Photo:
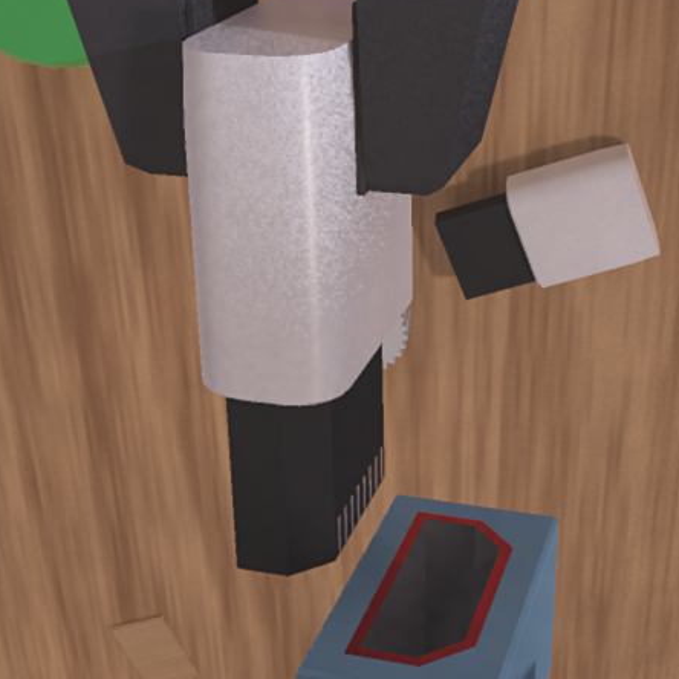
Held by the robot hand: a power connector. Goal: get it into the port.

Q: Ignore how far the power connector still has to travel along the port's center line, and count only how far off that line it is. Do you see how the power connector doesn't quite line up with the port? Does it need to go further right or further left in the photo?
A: It needs to go further right.
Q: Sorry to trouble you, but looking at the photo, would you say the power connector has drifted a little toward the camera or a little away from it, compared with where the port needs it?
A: away
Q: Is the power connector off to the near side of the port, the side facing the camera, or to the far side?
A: far
